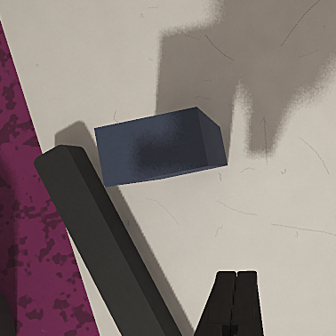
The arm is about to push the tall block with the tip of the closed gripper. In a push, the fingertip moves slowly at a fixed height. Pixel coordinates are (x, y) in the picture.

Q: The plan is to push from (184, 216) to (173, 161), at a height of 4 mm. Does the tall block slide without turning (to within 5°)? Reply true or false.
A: false
